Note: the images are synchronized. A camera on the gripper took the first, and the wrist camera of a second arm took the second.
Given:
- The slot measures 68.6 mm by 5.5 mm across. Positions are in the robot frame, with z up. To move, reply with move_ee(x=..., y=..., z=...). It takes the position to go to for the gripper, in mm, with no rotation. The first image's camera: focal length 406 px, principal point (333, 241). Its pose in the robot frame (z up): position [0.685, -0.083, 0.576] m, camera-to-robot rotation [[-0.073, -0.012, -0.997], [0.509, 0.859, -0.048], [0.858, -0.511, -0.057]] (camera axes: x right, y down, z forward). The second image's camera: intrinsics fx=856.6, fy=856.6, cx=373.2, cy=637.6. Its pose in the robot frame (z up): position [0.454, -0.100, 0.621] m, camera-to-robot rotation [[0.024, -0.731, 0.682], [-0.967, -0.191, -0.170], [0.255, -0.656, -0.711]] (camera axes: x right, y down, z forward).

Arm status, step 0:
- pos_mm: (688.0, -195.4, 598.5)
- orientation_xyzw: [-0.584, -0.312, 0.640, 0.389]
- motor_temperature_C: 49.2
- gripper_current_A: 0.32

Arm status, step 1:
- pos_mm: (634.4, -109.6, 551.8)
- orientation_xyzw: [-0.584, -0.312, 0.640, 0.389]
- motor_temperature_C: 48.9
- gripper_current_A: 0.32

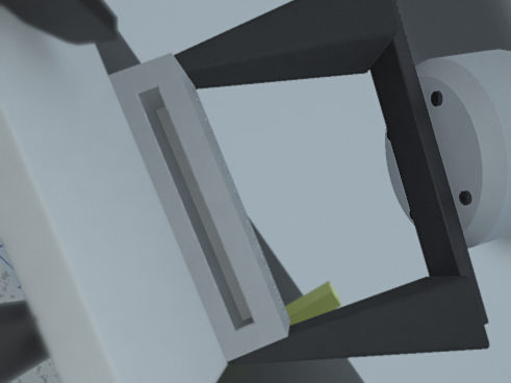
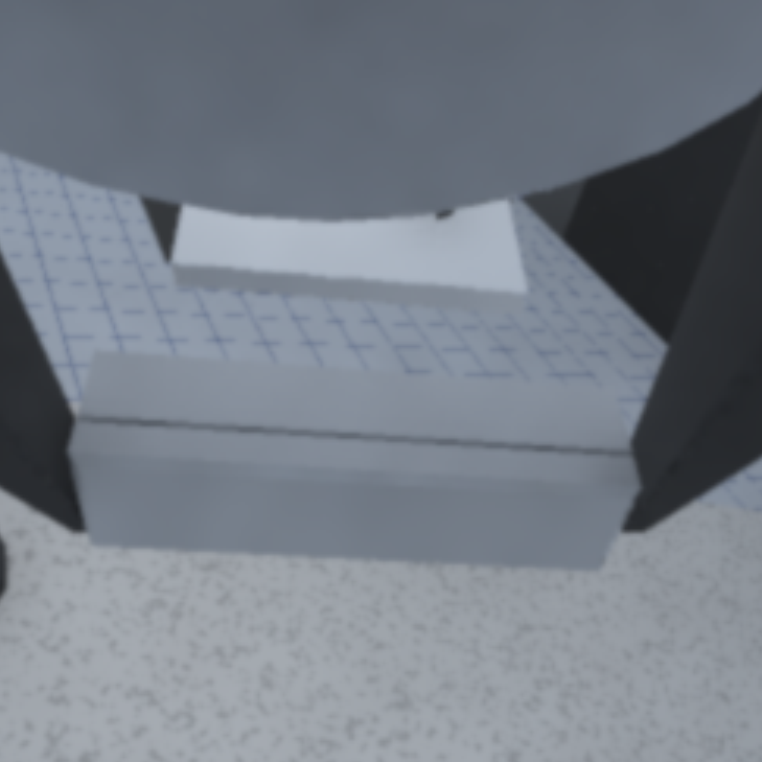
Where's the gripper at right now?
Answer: (634.4, -109.6, 551.8)
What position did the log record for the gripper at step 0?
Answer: (688.0, -195.4, 598.5)
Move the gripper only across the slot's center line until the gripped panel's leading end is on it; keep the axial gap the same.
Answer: move_ee(x=634.4, y=-109.9, z=551.8)
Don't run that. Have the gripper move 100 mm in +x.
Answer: move_ee(x=734.4, y=-109.6, z=551.8)
